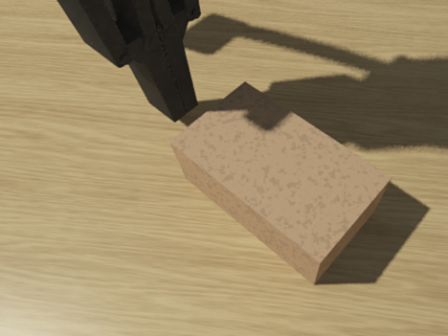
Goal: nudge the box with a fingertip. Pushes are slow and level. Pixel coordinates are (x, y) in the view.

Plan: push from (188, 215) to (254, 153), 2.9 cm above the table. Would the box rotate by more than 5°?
Yes
